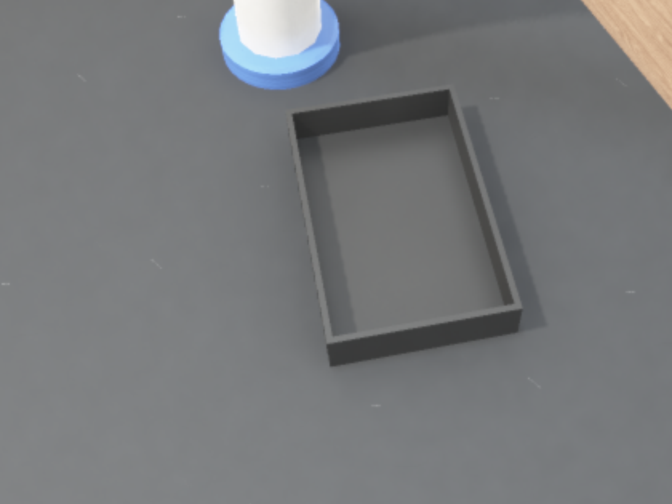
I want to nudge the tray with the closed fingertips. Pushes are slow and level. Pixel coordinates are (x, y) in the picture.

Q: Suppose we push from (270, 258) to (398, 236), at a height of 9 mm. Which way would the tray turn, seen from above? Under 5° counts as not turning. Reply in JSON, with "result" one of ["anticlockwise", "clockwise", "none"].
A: {"result": "anticlockwise"}
